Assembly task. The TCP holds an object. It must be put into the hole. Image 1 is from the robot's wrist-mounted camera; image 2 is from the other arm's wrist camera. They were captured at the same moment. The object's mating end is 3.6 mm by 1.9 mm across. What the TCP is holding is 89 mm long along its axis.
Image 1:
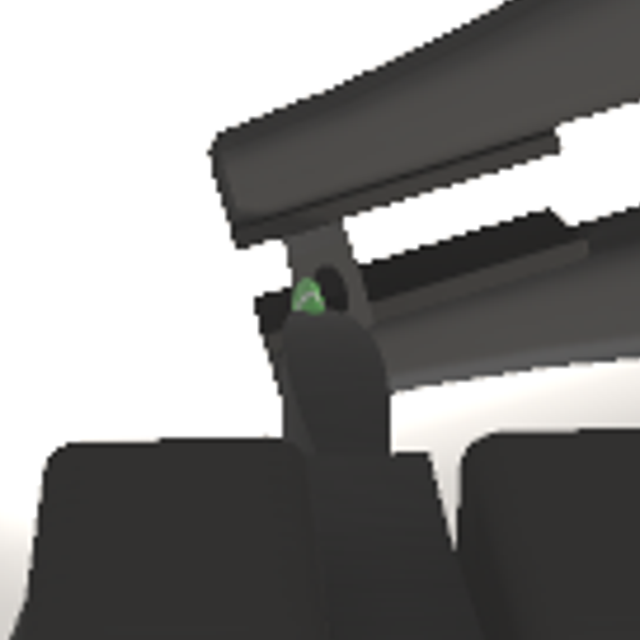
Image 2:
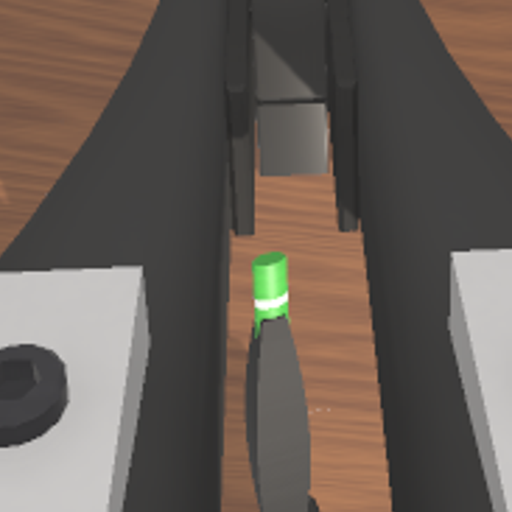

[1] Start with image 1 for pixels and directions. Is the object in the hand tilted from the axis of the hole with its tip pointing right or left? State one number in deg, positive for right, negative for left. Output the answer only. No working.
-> 0

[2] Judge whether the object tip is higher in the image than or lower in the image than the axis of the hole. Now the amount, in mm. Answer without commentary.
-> 2.3 mm higher

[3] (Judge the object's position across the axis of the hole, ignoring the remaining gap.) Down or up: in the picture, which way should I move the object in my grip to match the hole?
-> down

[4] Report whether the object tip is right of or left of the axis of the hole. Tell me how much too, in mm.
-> 2.5 mm left
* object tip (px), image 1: (306, 304)
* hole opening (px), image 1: (330, 292)
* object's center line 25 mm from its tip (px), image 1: (332, 409)
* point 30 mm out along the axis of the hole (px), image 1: (365, 405)
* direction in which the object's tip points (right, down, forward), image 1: [-0.01, -0.32, 0.95]
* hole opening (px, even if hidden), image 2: (293, 159)
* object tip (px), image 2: (269, 258)
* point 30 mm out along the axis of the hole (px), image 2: (302, 389)
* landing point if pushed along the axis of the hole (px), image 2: (263, 149)
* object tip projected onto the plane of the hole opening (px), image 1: (296, 261)
